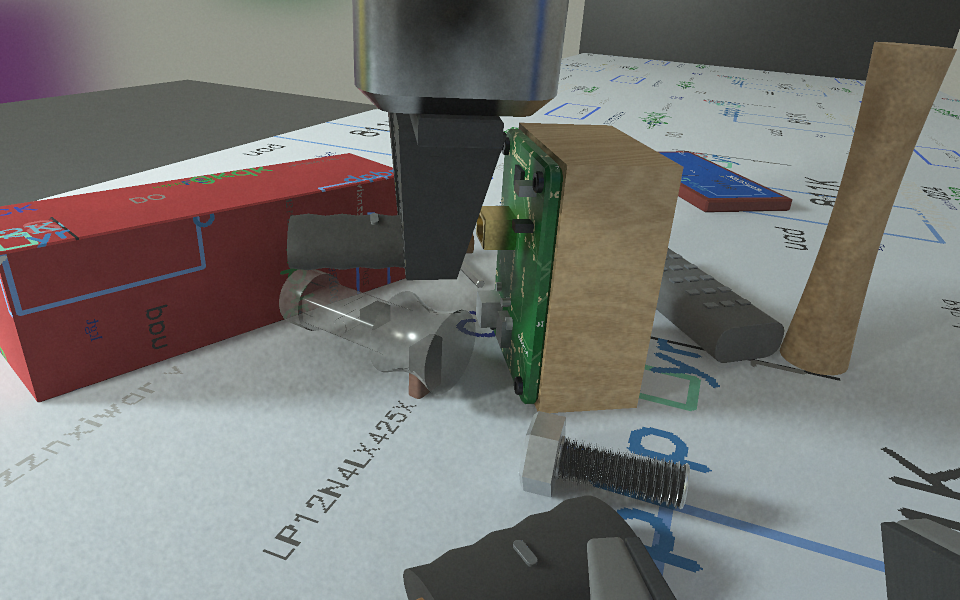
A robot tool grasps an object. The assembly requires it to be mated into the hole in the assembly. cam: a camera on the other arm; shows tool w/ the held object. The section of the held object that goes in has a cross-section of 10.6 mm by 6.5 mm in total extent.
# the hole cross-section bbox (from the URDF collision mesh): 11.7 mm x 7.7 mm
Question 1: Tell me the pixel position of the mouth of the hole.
(479, 227)
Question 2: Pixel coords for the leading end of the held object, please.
(471, 240)
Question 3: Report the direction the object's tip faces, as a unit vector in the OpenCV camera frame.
[0.98, -0.02, 0.20]
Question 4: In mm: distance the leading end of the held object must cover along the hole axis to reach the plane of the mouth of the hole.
2.5 mm
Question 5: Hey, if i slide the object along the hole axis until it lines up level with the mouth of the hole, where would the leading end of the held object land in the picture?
(479, 240)
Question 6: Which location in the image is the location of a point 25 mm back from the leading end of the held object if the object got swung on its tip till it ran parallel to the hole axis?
(395, 240)
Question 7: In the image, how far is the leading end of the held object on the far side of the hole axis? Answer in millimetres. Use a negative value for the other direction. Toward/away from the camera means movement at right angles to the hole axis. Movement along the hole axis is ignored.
+1.5
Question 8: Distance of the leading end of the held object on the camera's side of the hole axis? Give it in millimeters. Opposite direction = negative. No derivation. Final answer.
-1.5
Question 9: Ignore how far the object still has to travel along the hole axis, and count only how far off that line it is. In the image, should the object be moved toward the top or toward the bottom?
Top
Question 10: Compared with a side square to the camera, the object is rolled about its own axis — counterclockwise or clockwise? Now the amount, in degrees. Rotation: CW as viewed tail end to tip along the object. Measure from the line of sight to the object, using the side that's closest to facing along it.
26° clockwise
